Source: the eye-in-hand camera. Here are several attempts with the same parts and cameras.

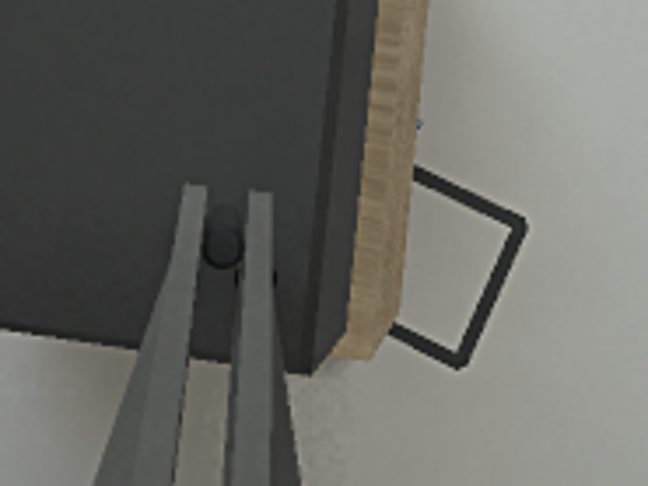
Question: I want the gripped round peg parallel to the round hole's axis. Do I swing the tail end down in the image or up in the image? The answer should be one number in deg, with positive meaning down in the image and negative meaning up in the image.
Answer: 1
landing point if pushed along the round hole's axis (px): [231, 219]

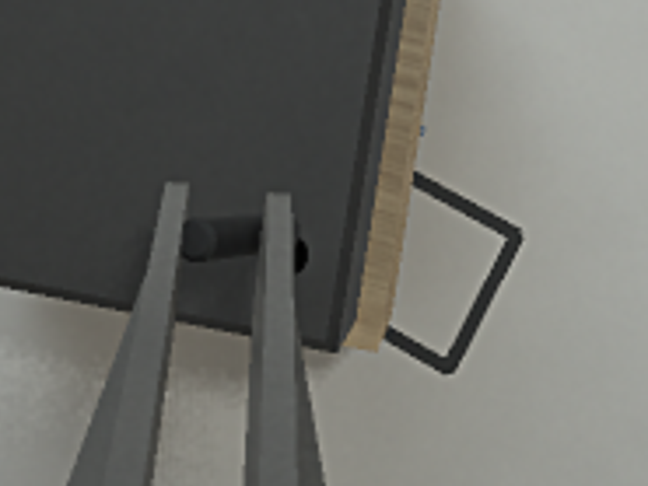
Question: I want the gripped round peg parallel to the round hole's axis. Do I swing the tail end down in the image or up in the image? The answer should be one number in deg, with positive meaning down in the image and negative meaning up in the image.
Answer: 2
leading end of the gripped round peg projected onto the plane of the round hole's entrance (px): [291, 228]

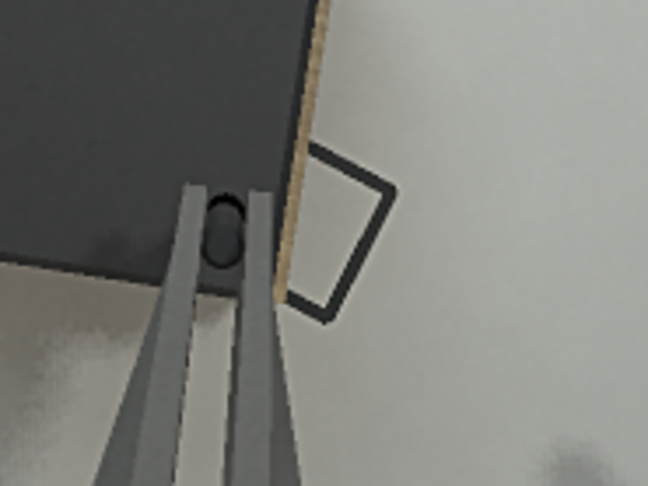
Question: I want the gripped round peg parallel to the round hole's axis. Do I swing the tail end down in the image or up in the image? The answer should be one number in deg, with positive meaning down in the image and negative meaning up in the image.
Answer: 0
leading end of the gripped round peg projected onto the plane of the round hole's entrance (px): [223, 212]

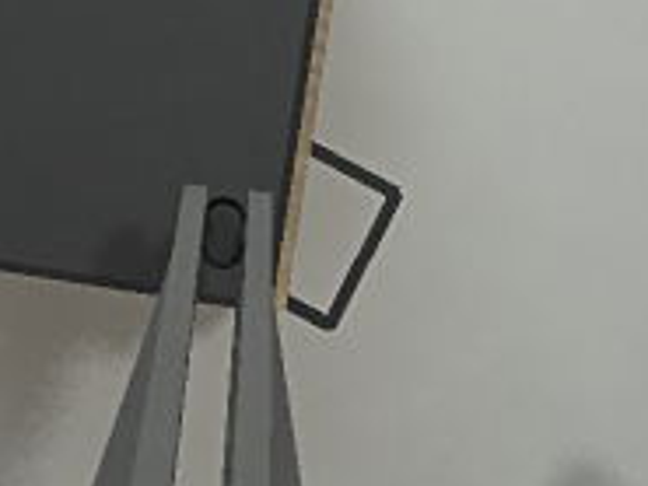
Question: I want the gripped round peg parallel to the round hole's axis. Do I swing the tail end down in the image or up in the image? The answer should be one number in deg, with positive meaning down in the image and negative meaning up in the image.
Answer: 0
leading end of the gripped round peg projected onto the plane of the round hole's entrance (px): [223, 217]

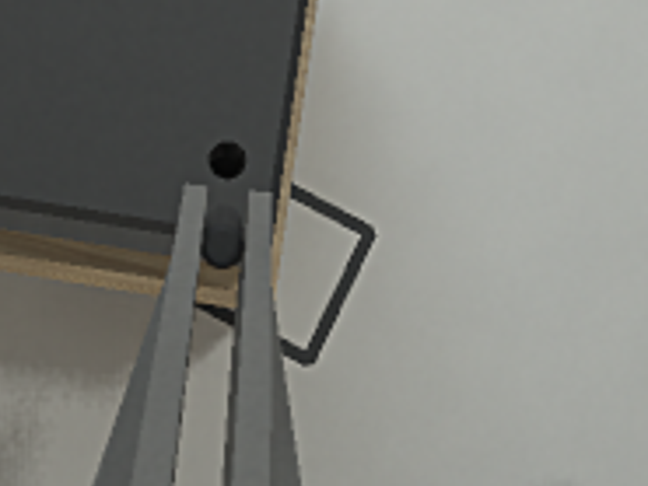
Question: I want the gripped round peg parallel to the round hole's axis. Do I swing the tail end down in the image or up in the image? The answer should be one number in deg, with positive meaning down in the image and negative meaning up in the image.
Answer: -11
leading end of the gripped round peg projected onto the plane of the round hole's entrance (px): [216, 238]

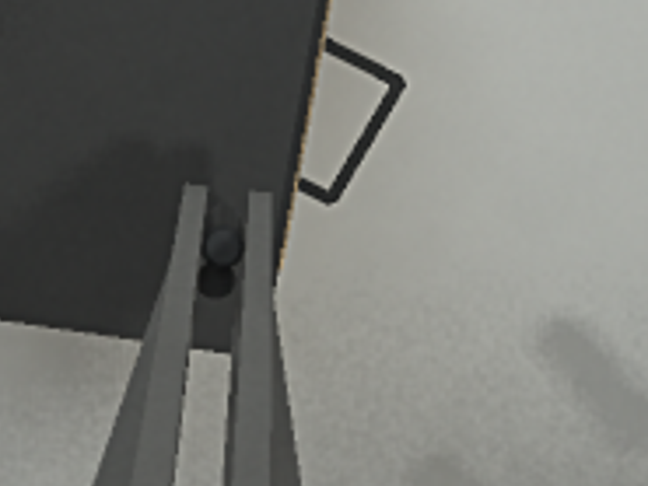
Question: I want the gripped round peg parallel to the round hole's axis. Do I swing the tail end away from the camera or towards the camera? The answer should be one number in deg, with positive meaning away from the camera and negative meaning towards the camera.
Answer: 21
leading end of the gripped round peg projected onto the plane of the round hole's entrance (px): [225, 197]

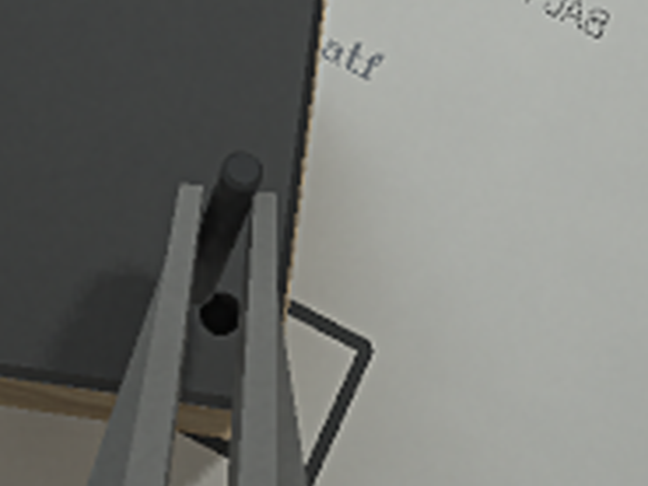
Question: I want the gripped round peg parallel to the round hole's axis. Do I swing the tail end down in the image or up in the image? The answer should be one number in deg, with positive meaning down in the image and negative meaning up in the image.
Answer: 19
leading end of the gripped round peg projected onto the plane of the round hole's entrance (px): [193, 294]

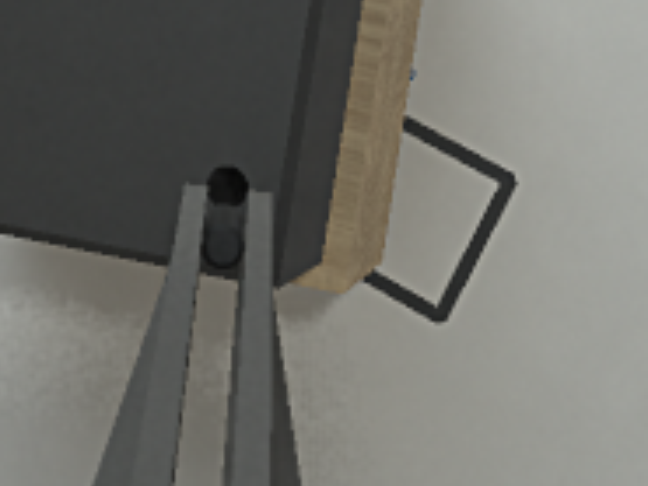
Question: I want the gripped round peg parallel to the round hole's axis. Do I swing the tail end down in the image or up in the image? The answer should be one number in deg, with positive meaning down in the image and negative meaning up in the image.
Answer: -1
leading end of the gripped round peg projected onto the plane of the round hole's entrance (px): [224, 222]
